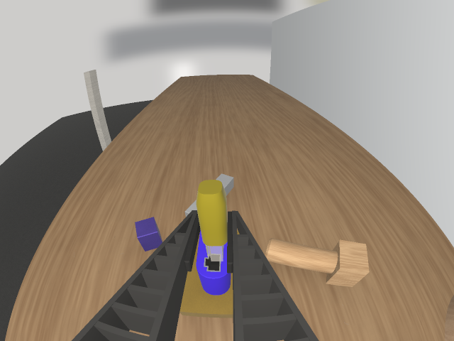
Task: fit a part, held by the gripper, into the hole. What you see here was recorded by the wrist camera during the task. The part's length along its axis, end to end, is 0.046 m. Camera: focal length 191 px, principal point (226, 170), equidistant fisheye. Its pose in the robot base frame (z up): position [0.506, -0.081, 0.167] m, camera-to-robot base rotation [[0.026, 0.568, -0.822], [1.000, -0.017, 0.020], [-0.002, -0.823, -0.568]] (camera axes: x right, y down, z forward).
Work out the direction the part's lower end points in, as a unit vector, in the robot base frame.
[0.10, 0.03, -0.99]
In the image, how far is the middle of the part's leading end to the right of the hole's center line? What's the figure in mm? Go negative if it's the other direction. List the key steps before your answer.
Lower end at (217, 253), hole at (214, 262)
Gap along the axis ≈ 19.9 mm
Pushed straight in, it lands at (218, 268)
Its miss has a component of 4.1 px to the right
Scale that way ≈ 1.53 px/mm
Offset = 4.1 / 1.53 = 2.7 mm
So: 2.7
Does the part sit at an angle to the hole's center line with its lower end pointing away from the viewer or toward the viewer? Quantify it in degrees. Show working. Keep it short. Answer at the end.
Lower end at (217, 253)
30 mm back along its center line: (213, 215)
If it were straight, that would be at (215, 219)
The difference has a component of 5.0 px away from the viewer
At about 1.63 px/mm, that's 5.0 / 1.63 = 3.1 mm
Its top leans asin(3.1 / 30) = 6° that way, so its lower end points toward the viewer
So: 6° toward
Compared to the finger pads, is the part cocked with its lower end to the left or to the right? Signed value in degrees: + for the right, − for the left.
2
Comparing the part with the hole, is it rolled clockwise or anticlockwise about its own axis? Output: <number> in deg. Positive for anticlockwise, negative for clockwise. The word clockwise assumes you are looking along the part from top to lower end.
0
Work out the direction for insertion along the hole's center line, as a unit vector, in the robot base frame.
[0.00, 0.00, -1.00]
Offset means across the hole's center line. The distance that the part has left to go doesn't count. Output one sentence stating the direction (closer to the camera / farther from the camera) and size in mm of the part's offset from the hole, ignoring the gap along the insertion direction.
The part is 4.8 mm closer to the camera.
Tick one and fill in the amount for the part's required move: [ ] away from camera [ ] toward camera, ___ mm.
Away from camera, 4.8 mm
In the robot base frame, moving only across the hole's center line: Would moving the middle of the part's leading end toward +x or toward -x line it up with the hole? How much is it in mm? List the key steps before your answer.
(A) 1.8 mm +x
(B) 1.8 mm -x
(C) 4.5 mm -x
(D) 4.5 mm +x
Move to the right ≈ -2.7 mm, along [-0.10, 1.00, 0.00]
Move away from the viewer ≈ 4.8 mm, along [-1.00, -0.10, 0.00]
x: -2.7 × -0.1 + 4.8 × -1.0 = -4.5 mm
So: C
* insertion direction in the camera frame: [0.00, 0.82, 0.57]
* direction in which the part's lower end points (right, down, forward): [0.04, 0.87, 0.48]
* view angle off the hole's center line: 28°
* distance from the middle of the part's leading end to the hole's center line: 5.5 mm
